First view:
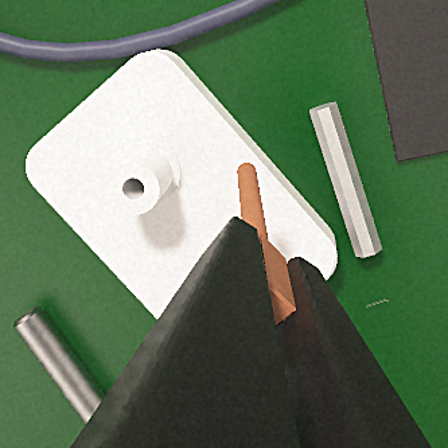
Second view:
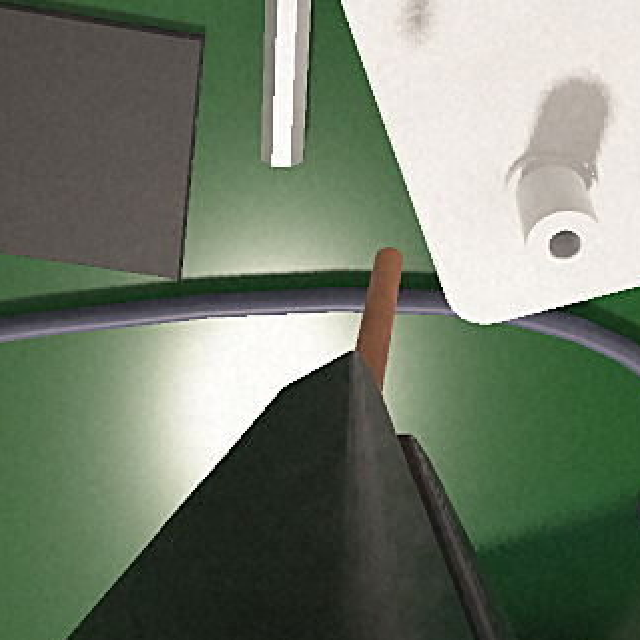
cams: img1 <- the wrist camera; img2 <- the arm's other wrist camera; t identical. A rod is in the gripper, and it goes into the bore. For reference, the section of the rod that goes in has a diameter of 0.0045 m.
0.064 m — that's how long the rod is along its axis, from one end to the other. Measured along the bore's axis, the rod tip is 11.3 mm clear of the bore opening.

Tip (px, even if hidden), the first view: (246, 170)
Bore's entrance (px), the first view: (133, 189)
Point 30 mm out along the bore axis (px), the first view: (97, 226)
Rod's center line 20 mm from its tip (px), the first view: (250, 202)
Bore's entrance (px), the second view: (565, 245)
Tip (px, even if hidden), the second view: (389, 258)
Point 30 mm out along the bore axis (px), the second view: (597, 350)
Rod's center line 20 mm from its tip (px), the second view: (378, 314)
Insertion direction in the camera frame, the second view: [0.01, -0.50, 0.87]
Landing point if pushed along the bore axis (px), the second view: (388, 223)
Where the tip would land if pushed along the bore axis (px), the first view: (250, 160)
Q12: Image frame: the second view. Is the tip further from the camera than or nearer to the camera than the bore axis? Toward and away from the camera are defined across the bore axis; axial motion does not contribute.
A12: Nearer
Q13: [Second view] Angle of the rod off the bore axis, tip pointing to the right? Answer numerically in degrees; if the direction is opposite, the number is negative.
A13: 3
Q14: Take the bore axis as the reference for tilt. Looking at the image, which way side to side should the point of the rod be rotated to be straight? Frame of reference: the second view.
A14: Left
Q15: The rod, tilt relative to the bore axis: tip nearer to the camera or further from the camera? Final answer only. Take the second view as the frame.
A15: Further
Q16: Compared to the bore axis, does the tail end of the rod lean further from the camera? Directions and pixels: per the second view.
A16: No
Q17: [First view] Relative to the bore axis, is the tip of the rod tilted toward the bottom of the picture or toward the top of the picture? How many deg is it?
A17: 5° up
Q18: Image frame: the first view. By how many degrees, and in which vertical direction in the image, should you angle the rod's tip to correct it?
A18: 5° down
